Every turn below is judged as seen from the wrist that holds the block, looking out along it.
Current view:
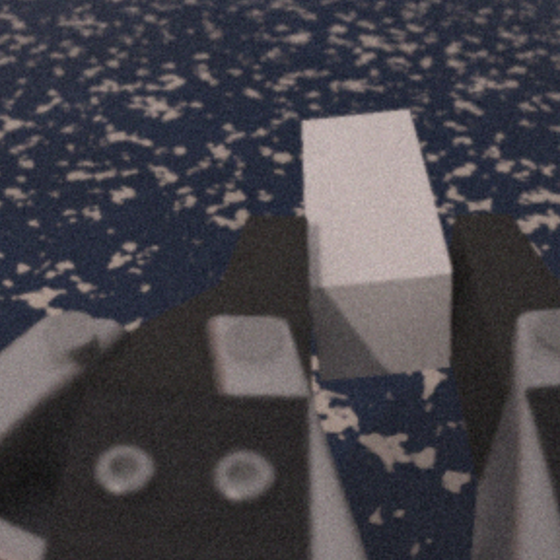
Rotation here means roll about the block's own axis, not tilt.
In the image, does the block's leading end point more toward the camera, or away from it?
away
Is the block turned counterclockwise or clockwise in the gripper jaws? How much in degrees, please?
counterclockwise, 7 deg
